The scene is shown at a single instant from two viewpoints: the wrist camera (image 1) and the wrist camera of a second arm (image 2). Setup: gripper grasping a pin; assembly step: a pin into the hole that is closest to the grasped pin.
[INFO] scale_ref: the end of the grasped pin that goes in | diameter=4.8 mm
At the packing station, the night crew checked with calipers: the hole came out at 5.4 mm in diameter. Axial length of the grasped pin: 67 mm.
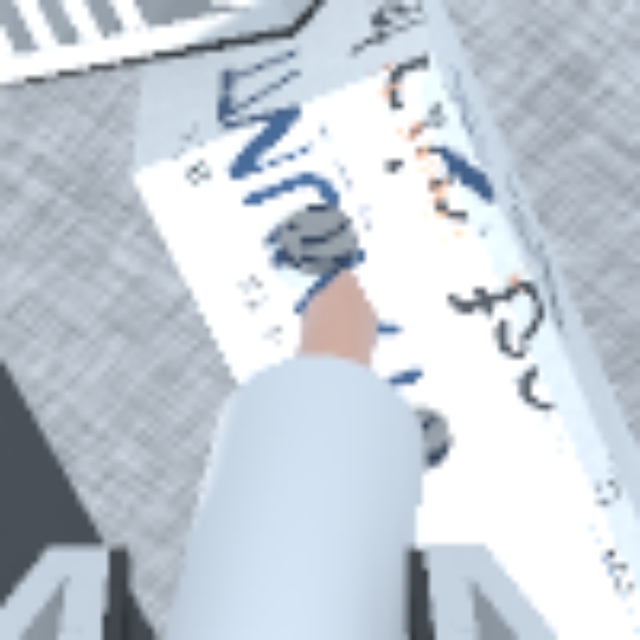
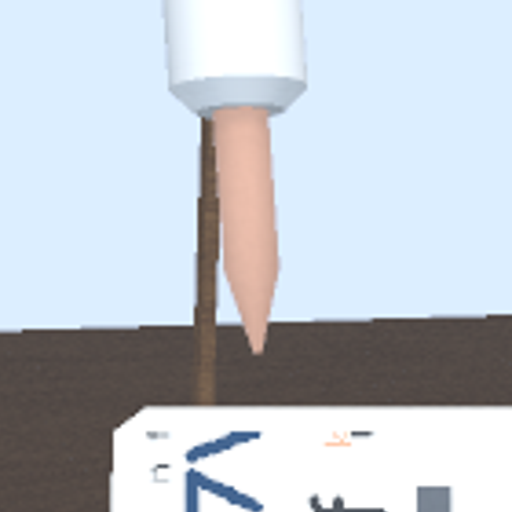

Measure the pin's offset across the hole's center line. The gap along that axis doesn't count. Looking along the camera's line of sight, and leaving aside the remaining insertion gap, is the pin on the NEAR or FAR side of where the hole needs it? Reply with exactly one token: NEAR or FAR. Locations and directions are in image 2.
FAR
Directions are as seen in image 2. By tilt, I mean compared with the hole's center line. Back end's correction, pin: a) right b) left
a
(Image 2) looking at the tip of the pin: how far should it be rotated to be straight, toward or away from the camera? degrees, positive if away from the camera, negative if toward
-4°
